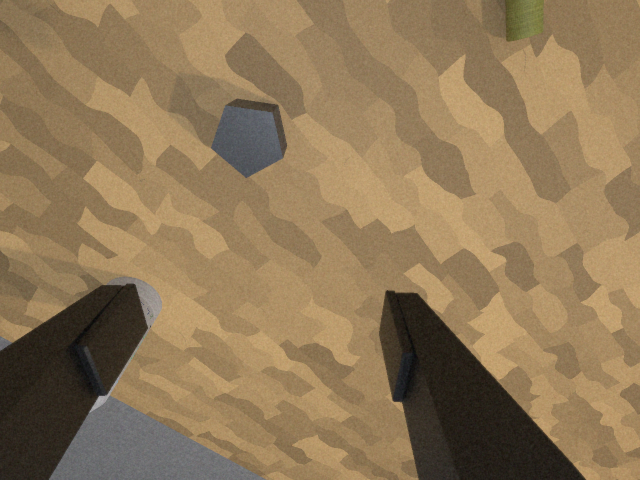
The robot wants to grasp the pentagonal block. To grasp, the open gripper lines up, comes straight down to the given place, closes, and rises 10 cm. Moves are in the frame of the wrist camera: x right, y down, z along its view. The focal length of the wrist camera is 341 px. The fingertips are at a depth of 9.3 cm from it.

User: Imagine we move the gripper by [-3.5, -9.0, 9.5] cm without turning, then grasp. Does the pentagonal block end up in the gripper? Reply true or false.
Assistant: true

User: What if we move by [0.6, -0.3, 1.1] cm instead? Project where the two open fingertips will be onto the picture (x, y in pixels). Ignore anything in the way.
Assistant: [181, 288] and [395, 294]

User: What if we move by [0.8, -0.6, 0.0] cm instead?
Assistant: [172, 282] and [411, 288]

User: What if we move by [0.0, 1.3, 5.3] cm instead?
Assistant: [207, 313] and [359, 317]

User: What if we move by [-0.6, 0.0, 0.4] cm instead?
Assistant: [129, 303] and [357, 308]

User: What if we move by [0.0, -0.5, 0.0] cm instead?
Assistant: [142, 289] and [381, 295]

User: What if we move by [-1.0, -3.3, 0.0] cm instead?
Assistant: [105, 184] and [344, 191]
